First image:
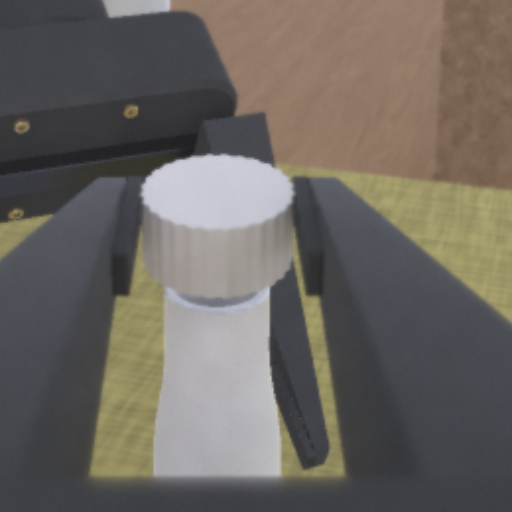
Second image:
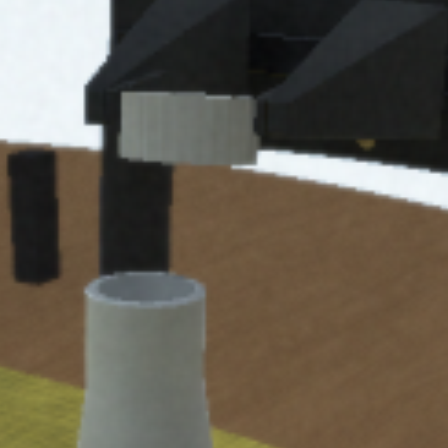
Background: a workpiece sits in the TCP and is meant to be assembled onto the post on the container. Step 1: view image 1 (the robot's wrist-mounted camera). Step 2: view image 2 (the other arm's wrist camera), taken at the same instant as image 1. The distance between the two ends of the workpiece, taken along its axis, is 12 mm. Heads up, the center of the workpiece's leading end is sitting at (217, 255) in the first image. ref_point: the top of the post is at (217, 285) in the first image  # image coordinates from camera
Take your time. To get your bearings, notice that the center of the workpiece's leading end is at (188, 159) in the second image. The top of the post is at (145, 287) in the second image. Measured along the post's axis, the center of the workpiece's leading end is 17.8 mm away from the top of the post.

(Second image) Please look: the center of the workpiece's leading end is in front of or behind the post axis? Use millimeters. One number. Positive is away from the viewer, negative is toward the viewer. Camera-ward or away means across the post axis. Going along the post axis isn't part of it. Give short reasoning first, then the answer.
The second image: bottom at (188, 159), post at (145, 287)
The first image: bottom at (217, 255), post at (217, 285)
Let g be the gap along the axis, d the offset away from the second image's camera, and s the offset to the right in the second image
s ≈ 6.9 mm
In the second image it looks 23.6 mm out along the axis: 0.96 g + 0.29 d - 0.01 s = 23.6
In the first image it looks 4.7 mm out along the axis: 0.89 g - 0.44 d - 0.14 s = 4.7
Solving: g = 17.7 mm, d = 23.0 mm
Final answer: 23.0
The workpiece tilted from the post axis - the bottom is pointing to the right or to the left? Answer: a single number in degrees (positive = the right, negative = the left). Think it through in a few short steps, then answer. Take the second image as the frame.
Bottom at (188, 159)
10 mm back along its center line: (191, 104)
If it were straight, that would be at (189, 104)
The difference has a component of 1.9 px to the right
At about 5.86 px/mm, that's 1.9 / 5.86 = 0.3 mm
Its back end leans asin(0.3 / 10) = 2° that way, so its bottom points to the left
Final answer: -2
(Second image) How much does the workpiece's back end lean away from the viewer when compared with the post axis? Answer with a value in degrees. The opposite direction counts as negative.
6
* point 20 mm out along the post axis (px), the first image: (217, 184)
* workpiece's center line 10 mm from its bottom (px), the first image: (217, 200)
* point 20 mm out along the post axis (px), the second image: (145, 169)
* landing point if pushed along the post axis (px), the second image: (187, 252)
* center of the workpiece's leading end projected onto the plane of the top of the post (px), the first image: (217, 354)
